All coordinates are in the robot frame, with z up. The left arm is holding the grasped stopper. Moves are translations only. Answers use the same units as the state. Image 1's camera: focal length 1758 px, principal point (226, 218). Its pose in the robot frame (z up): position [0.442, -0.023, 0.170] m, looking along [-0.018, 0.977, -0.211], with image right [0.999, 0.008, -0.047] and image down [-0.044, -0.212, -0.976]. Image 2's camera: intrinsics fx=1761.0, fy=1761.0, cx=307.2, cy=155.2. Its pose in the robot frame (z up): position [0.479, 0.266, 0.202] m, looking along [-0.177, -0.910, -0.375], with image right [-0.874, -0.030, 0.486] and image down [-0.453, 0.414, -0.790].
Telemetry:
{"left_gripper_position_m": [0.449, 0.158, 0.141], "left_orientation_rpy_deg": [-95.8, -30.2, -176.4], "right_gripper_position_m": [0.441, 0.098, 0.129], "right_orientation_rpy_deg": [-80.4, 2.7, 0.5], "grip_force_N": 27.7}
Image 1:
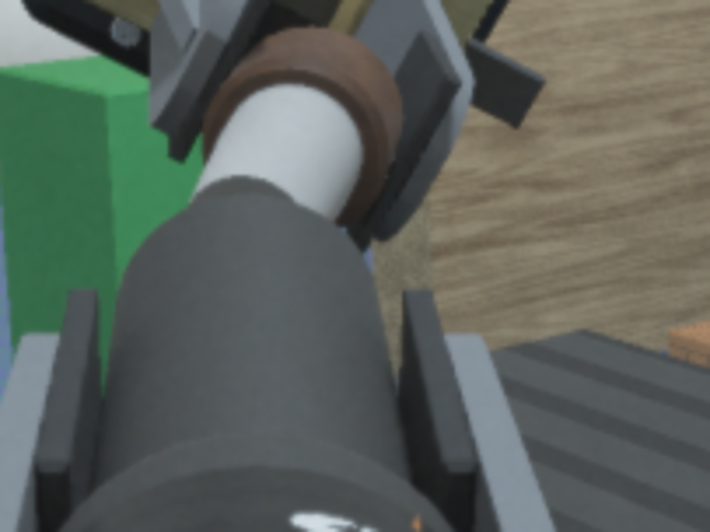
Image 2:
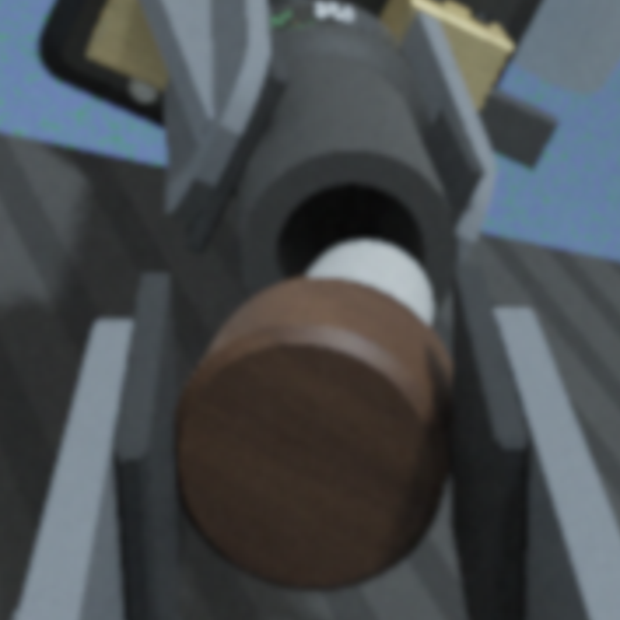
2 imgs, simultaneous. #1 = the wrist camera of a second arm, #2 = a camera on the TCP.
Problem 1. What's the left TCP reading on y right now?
0.158 m
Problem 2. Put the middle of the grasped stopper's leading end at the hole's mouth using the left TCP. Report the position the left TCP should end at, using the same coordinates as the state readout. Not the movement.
[0.449, 0.143, 0.138]
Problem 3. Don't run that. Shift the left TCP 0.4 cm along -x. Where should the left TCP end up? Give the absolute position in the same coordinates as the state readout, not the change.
[0.445, 0.158, 0.141]
